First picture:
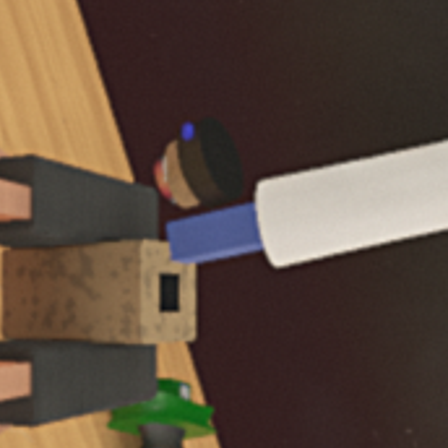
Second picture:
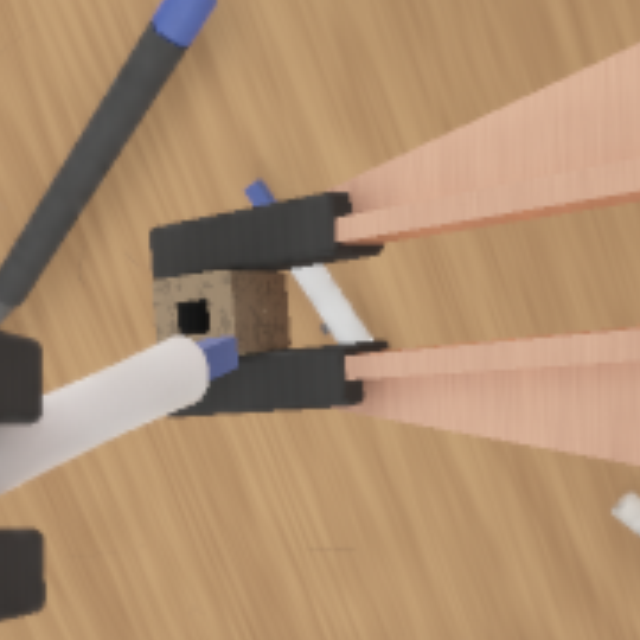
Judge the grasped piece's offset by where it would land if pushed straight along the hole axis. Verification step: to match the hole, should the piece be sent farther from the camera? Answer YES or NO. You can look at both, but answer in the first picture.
YES
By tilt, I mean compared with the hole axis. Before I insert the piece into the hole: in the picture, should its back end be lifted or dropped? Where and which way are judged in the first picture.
Dropped
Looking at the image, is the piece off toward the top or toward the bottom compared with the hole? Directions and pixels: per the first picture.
It's off toward the top of the image.
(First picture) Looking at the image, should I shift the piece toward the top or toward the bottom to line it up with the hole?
Shift it toward the bottom of the image.
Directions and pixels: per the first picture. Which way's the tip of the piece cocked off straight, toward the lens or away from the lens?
Toward
